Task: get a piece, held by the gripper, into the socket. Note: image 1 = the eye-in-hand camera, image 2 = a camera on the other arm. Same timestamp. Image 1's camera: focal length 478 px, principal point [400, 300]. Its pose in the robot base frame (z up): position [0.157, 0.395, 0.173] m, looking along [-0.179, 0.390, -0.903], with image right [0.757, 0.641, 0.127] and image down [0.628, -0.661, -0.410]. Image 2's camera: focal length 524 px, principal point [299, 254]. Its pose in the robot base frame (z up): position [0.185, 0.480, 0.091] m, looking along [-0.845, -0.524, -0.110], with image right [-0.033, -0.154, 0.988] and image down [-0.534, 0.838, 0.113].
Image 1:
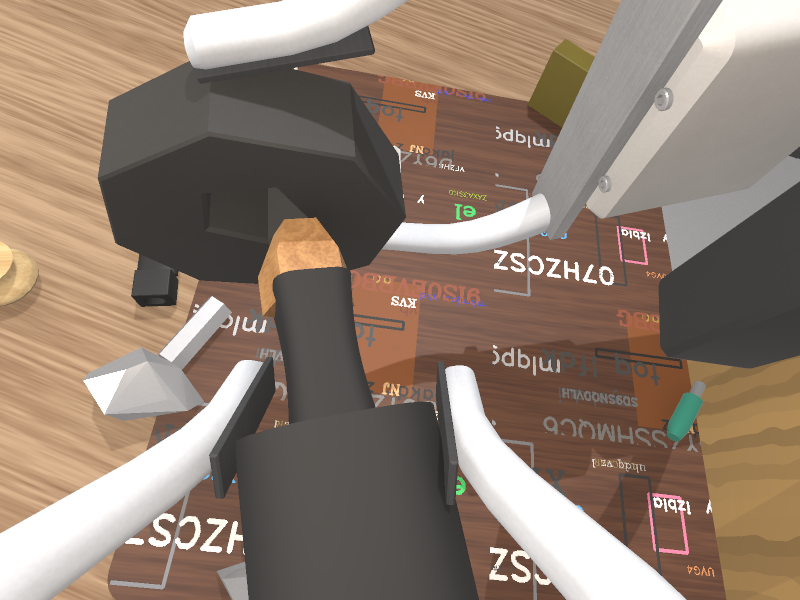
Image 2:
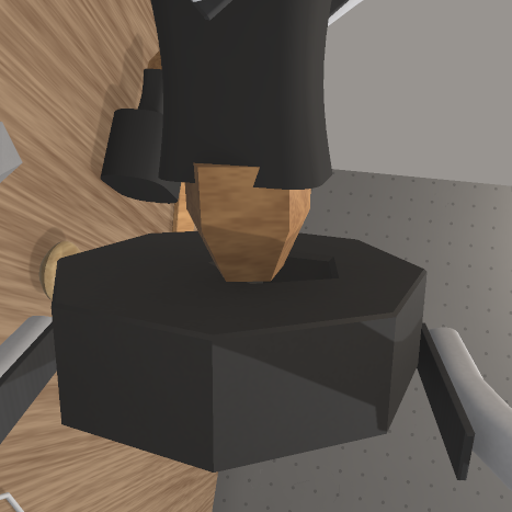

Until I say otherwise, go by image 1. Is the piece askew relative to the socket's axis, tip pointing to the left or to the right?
left
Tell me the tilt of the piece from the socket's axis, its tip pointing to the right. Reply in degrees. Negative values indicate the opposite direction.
-6
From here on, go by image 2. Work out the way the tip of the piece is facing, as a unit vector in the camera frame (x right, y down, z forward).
[-0.01, 0.94, 0.35]
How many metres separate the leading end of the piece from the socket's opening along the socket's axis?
0.0014 m
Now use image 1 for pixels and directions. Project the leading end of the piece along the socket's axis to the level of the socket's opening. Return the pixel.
[298, 224]
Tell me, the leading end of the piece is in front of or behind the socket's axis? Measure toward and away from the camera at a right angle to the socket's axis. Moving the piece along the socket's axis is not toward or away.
behind
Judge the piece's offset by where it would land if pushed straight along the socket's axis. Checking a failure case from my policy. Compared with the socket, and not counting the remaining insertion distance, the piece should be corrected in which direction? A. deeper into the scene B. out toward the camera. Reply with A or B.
B
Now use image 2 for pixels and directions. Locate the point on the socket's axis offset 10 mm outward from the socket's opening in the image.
[280, 213]
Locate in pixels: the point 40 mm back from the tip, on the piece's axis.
[242, 20]
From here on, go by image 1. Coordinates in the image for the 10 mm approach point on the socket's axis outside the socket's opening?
[253, 255]
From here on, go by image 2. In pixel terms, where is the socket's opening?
[278, 264]
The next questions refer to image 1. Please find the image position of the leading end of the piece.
[299, 229]
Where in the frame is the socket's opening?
[254, 217]
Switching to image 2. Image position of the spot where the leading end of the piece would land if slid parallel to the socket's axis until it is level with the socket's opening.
[249, 277]
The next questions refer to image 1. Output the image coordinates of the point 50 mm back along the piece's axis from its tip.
[332, 439]
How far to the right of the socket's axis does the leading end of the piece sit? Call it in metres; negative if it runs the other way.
0.0103
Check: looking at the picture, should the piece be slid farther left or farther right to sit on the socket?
Farther left
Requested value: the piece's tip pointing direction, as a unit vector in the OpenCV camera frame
[-0.21, -0.92, 0.32]
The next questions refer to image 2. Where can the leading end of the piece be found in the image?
[249, 270]
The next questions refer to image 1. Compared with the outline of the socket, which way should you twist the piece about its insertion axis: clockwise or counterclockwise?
Twist it counterclockwise.
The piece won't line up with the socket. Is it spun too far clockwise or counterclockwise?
It's spun 15° too far clockwise.
